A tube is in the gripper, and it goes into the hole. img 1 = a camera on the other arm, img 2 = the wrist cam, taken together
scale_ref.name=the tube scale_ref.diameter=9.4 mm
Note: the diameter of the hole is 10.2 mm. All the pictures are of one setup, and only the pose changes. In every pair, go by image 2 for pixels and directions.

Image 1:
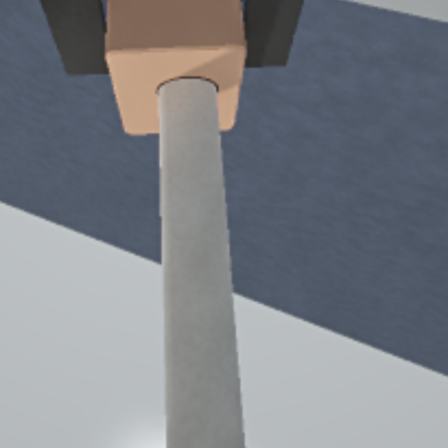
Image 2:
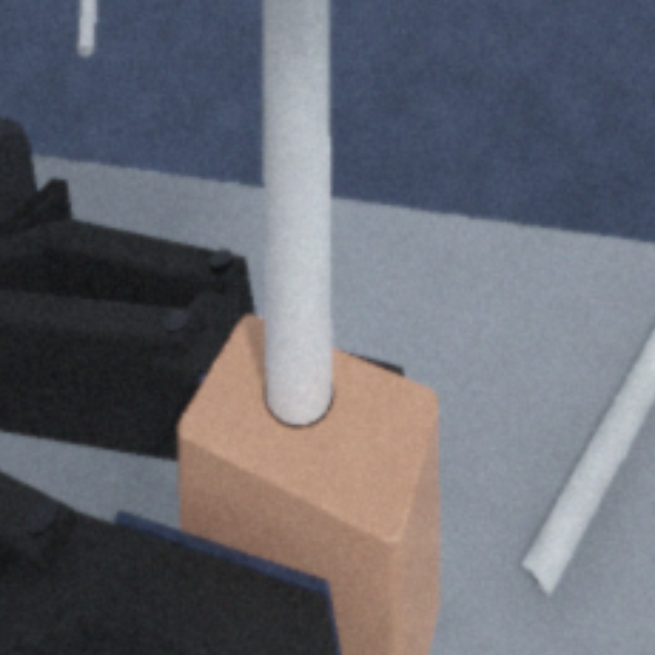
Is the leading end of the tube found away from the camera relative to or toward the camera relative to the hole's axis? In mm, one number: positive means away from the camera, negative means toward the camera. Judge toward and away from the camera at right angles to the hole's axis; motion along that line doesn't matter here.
0
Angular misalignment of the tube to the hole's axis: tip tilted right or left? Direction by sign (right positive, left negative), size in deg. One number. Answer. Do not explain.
0
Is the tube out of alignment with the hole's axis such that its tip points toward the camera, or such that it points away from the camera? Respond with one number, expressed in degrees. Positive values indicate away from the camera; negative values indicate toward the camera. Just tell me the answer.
0

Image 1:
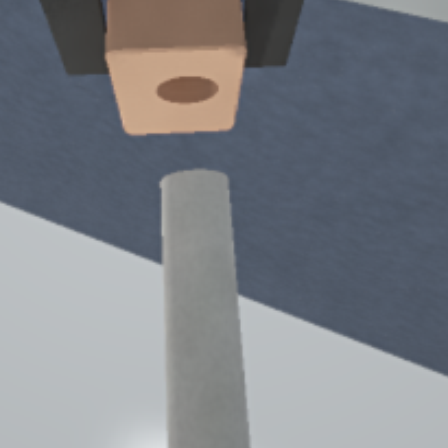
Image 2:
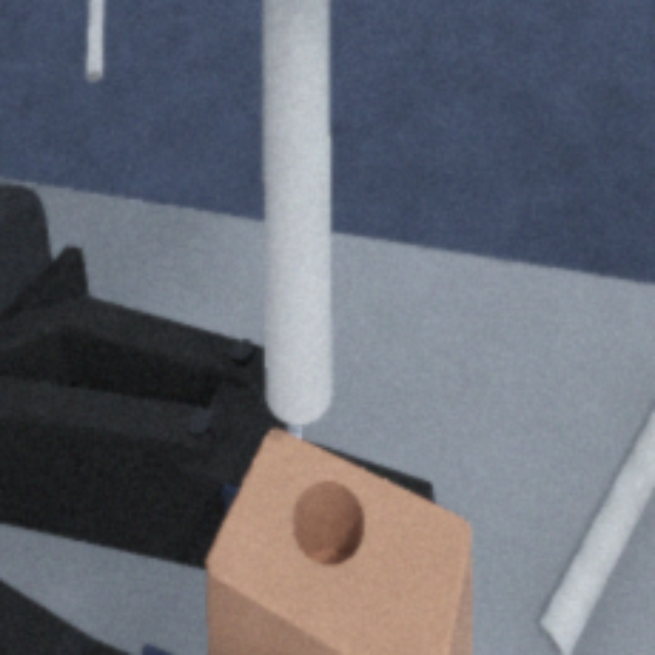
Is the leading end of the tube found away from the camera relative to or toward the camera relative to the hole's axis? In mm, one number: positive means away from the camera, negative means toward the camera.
2
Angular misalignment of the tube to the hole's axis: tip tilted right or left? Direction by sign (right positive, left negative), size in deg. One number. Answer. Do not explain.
0
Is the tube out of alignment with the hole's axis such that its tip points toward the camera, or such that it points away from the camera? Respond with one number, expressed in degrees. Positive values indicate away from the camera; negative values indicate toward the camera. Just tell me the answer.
0

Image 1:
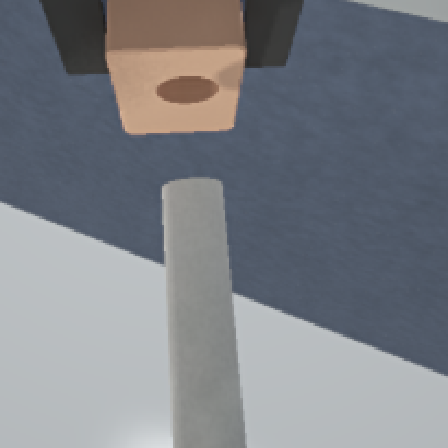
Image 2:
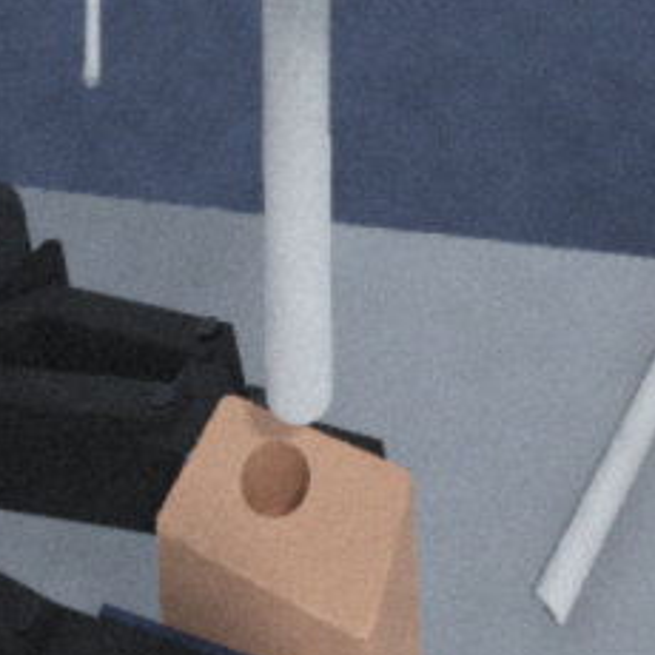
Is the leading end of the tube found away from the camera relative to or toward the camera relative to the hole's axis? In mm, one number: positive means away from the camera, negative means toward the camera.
-2
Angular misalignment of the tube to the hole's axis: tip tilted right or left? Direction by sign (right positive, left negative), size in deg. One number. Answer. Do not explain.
-2
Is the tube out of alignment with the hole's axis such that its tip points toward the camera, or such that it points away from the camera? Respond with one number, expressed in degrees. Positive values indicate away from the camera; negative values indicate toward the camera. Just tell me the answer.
0

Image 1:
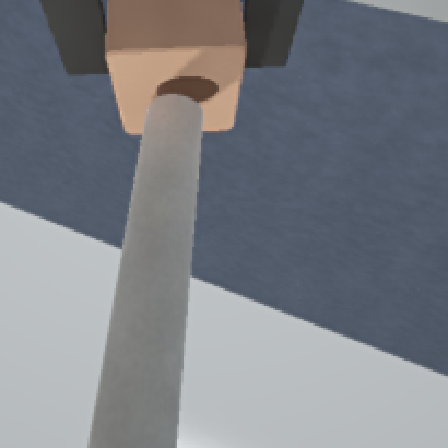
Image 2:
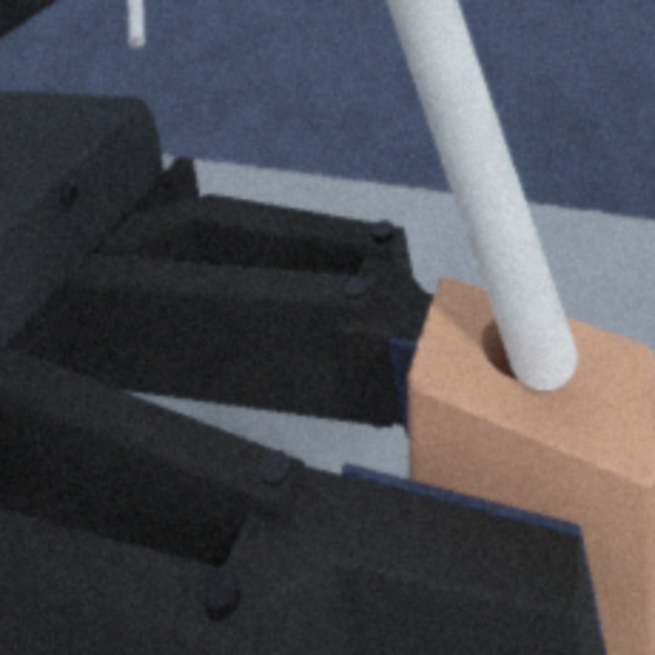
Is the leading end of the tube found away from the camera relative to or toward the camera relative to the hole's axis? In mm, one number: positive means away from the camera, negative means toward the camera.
-3
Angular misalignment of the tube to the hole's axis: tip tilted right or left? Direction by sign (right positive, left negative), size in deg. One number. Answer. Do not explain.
18

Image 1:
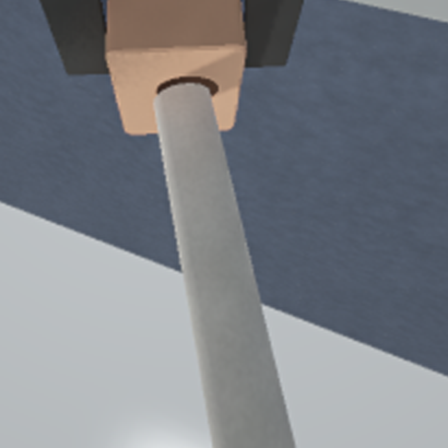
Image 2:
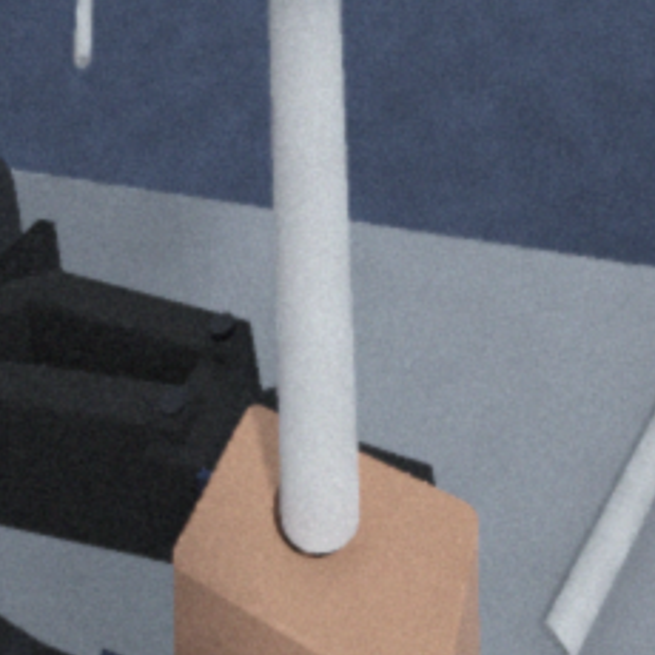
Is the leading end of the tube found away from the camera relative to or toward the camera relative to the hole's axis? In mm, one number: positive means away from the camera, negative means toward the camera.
-1
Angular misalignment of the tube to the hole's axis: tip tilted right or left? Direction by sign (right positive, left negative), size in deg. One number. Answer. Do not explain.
2
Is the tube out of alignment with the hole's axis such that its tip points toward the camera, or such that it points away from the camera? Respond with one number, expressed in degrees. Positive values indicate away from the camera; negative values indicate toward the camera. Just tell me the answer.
-9

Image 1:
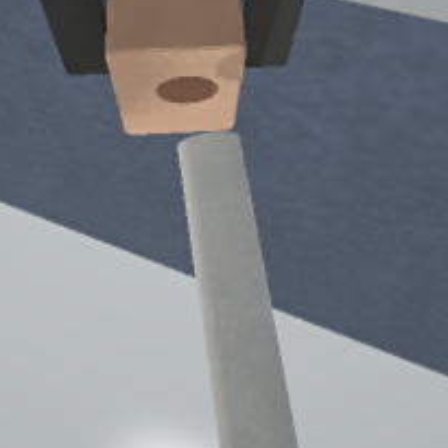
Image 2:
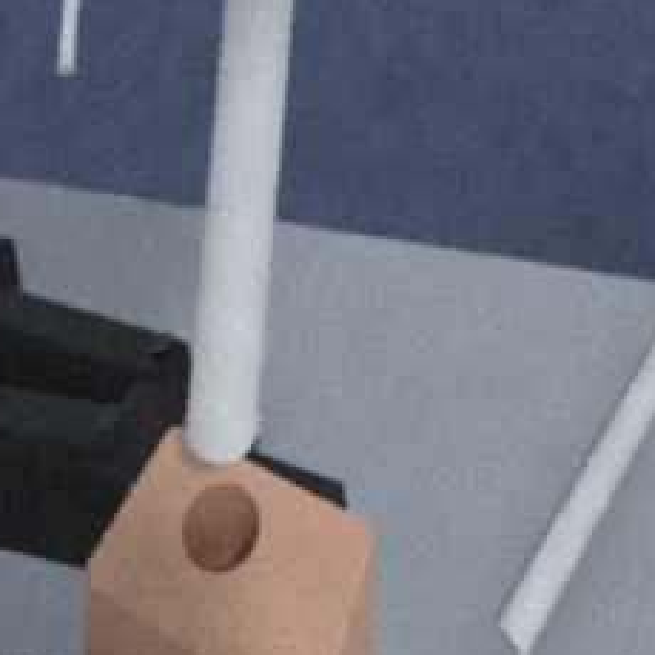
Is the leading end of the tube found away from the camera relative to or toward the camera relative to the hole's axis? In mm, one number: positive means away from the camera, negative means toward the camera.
3
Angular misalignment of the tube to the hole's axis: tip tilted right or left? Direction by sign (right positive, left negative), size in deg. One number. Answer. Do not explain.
-6
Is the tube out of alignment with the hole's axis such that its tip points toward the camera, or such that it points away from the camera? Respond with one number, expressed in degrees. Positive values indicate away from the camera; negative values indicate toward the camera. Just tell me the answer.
-3
